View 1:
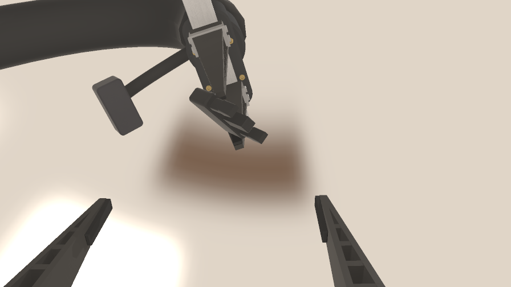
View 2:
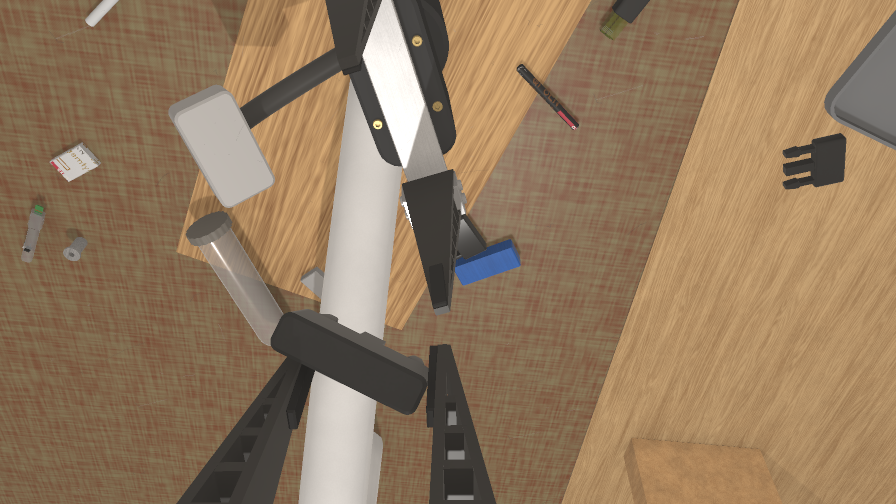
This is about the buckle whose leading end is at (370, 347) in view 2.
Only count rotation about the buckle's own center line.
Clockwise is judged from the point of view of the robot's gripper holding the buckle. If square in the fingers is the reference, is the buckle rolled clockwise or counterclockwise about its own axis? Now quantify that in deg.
27° clockwise
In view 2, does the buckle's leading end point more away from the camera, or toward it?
Away
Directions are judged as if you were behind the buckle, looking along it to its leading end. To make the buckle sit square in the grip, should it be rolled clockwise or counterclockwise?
Counterclockwise
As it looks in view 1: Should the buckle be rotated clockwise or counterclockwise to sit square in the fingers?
Clockwise
